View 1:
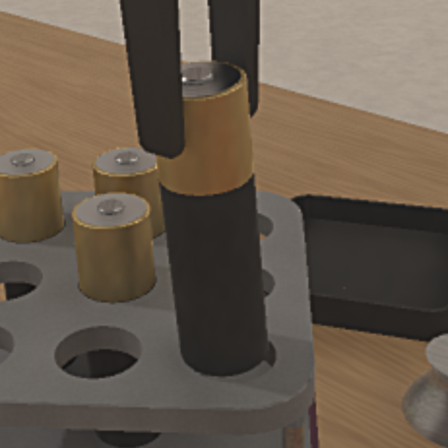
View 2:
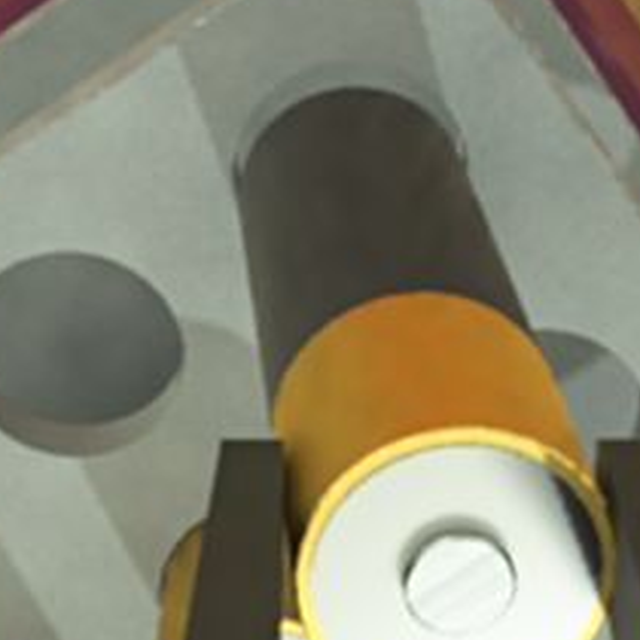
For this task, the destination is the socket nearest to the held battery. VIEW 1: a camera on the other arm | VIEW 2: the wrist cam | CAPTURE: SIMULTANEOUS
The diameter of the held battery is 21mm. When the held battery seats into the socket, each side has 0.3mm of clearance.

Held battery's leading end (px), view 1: (224, 348)
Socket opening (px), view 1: (230, 354)
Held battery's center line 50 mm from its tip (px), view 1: (204, 163)
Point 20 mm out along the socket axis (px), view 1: (227, 280)
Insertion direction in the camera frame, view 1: [0.08, 0.94, 0.33]
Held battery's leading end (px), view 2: (351, 195)
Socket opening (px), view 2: (350, 173)
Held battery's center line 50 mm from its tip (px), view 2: (419, 438)
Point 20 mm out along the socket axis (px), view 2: (355, 255)
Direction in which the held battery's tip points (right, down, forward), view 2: [-0.08, -0.44, 0.89]
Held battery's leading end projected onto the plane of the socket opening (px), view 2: (351, 192)
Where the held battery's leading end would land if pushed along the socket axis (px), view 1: (224, 351)
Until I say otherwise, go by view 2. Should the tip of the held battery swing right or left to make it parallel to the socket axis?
Right
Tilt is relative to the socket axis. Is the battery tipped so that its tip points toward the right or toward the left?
Its tip points toward the left.
